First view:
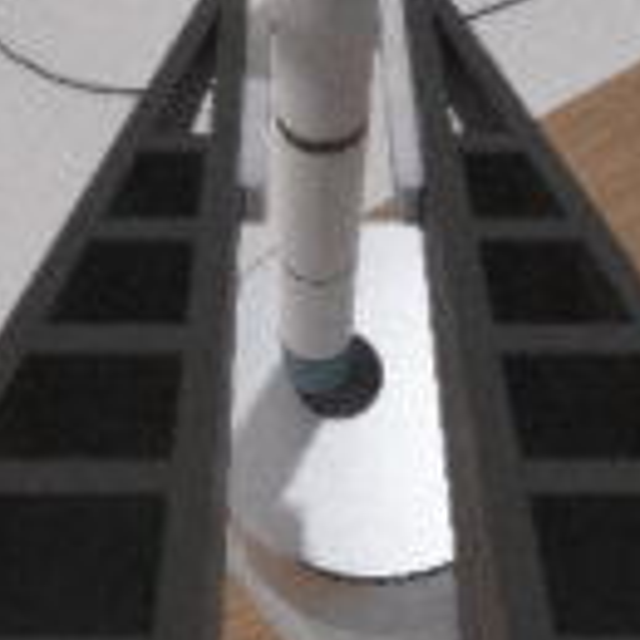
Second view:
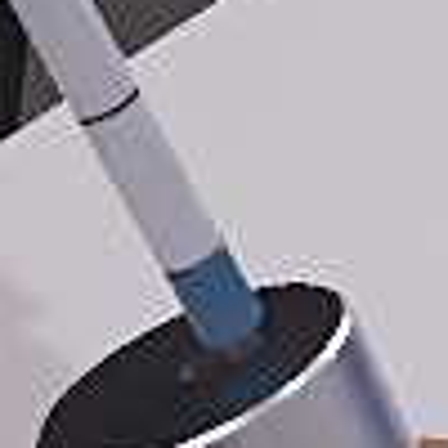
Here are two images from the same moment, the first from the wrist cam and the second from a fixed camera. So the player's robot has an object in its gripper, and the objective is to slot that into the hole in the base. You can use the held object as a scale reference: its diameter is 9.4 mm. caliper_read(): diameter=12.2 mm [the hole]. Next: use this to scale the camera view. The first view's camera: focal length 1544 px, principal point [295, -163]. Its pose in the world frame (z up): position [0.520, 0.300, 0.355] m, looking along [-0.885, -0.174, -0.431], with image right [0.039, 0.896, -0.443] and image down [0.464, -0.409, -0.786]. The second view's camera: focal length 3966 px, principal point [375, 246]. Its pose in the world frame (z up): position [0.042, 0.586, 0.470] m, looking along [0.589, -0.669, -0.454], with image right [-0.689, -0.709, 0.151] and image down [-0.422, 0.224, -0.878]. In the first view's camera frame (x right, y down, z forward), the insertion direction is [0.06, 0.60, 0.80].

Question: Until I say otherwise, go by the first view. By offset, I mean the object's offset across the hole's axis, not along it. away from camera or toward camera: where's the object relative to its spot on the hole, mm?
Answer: away from camera, 1.5 mm
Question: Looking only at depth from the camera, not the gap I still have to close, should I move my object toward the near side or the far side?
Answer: Toward the near side.
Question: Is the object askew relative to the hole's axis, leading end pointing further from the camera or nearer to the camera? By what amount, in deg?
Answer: Nearer, 1 deg
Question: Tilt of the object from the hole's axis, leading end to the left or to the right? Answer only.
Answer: Left
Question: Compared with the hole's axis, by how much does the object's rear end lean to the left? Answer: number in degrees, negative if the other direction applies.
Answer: -4
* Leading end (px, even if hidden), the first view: [315, 360]
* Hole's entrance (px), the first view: [339, 374]
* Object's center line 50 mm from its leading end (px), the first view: [319, 197]
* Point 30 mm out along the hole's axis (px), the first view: [329, 293]
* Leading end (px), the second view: [235, 331]
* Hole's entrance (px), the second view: [221, 357]
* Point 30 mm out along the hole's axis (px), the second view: [129, 170]
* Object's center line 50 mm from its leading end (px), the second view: [65, 28]
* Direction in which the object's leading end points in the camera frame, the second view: [0.44, 0.81, 0.39]
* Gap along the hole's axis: 2.4 mm
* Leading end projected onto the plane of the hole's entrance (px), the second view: [242, 346]
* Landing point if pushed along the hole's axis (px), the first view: [316, 366]
